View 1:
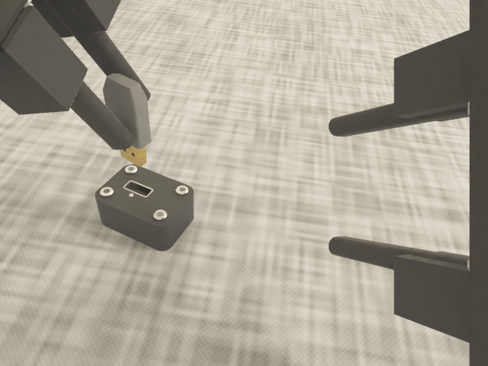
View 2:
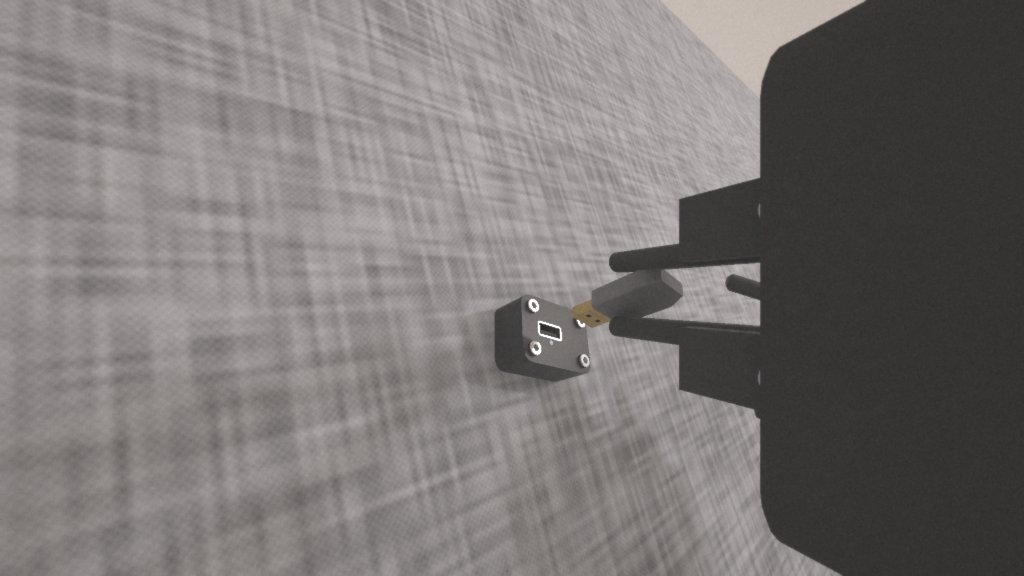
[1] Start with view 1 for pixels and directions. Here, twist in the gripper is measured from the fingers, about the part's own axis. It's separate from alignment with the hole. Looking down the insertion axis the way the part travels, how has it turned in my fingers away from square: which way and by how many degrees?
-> Clockwise, 26 degrees

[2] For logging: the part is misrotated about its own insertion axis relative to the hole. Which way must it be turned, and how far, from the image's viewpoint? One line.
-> counterclockwise 9 degrees
